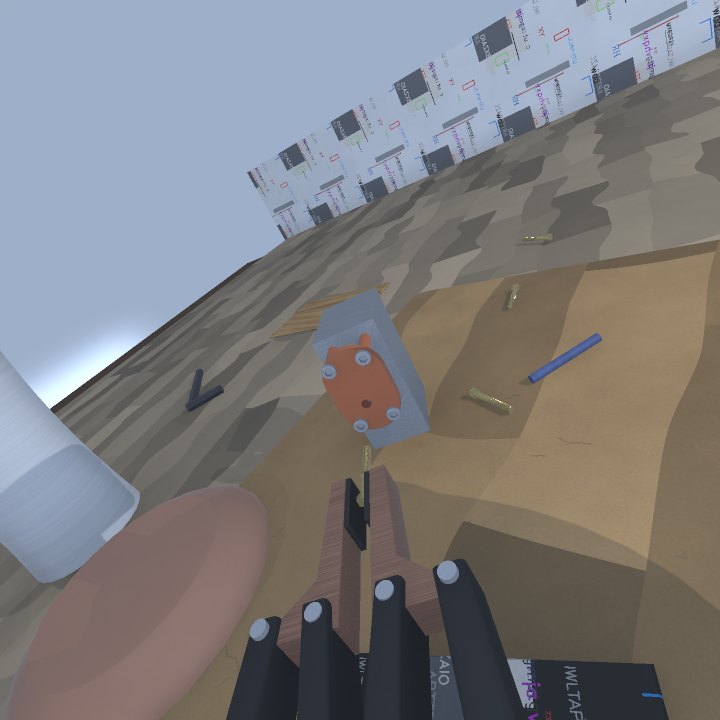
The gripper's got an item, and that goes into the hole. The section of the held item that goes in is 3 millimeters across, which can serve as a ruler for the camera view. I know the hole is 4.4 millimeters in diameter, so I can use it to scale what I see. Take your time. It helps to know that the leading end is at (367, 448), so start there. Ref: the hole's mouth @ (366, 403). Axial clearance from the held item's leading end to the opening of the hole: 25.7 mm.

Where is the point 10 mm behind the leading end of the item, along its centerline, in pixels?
(366, 467)
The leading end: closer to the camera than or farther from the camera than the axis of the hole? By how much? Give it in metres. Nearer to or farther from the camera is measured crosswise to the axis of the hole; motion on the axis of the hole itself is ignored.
0.0020 m farther
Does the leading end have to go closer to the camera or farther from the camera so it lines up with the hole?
Closer
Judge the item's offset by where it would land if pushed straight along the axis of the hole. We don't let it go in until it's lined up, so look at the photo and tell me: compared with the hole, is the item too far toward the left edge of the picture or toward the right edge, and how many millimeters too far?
Toward the right edge, 1.5 mm
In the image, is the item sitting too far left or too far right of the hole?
Right
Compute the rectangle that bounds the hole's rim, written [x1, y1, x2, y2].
[361, 399, 371, 408]
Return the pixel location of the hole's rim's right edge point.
(371, 404)
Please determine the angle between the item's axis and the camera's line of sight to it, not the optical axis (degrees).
40
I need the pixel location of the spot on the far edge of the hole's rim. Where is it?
(366, 408)
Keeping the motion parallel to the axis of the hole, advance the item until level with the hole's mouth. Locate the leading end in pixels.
(369, 407)
